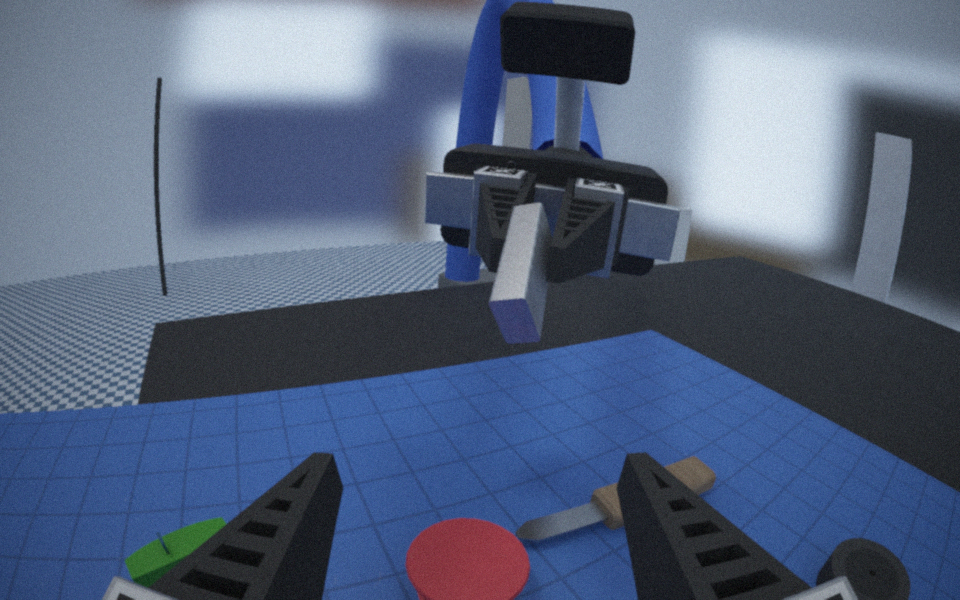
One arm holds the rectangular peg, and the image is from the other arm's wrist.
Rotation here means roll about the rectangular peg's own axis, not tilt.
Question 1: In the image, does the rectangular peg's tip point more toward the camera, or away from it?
toward

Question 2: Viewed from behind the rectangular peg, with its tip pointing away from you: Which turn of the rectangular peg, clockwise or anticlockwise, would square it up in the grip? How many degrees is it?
anticlockwise, 18°
